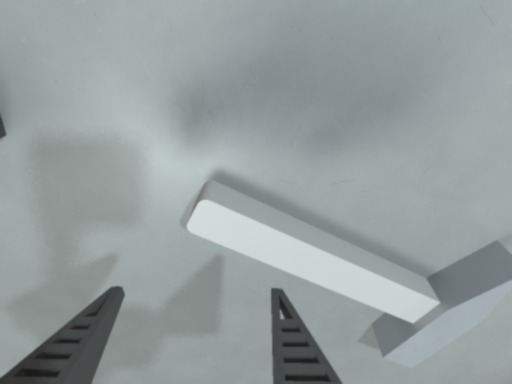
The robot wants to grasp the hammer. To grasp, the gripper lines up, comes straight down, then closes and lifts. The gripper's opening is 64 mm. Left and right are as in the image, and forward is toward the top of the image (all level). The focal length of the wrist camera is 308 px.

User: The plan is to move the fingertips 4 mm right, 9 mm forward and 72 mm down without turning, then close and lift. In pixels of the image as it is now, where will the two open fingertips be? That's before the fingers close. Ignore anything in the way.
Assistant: [171, 188] and [275, 189]

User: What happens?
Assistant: It slips out as the fingers close.

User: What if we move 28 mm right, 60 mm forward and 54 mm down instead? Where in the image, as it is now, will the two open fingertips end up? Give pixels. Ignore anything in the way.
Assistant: [195, 116] and [329, 116]
